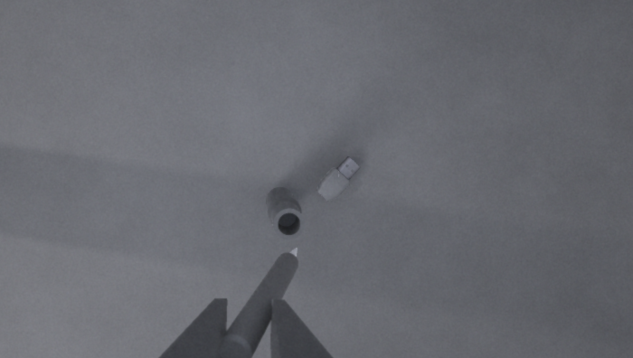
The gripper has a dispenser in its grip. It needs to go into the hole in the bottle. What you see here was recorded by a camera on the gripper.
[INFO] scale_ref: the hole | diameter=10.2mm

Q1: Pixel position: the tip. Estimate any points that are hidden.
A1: [296, 248]
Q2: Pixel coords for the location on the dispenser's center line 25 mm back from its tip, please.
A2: [284, 268]
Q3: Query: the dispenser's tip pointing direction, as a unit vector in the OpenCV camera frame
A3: [0.23, -0.13, 0.96]
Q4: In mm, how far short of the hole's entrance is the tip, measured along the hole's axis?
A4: Can't tell exactly from nearly end-on: about 0 to 18 mm. A look from the side would settle it.
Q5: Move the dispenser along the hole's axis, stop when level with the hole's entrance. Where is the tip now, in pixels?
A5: [296, 247]
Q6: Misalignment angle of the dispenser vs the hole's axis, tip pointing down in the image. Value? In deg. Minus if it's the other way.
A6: -2
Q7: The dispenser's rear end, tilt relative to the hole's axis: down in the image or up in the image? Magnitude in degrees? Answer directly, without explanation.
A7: 2° down
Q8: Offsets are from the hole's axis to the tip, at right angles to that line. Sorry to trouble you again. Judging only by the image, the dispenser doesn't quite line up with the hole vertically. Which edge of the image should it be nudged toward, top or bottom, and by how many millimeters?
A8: Top, 11 mm
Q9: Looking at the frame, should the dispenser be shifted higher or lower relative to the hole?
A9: Higher
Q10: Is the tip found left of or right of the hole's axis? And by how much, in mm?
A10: 3 mm right
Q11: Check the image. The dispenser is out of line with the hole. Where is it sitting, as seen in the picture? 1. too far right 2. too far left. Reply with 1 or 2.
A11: 1
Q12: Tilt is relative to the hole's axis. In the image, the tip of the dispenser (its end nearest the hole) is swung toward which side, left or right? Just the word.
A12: right
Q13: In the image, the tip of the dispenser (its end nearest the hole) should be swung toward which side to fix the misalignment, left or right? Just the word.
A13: left
